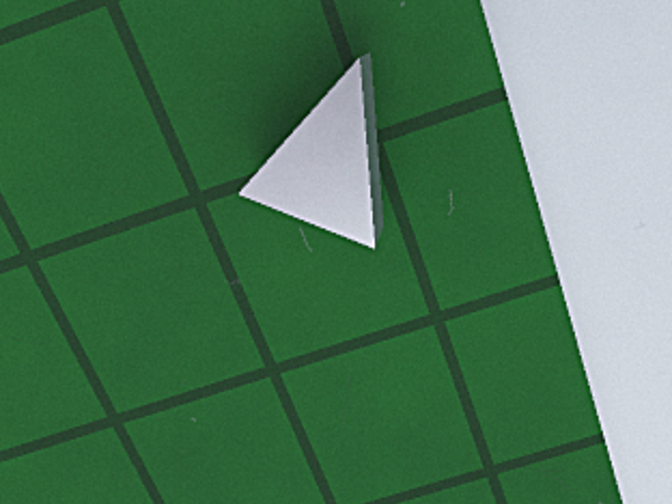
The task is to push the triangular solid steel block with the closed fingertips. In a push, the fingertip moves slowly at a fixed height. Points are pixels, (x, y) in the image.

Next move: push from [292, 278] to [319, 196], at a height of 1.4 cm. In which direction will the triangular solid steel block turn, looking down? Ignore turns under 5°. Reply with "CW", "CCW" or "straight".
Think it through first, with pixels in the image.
In the image, it goes mostly up.
The center of mass is at [331, 160].
The push's line passes through the center of mass.
Pushing up, through the center of mass, slides it with almost no turn.
Answer: straight
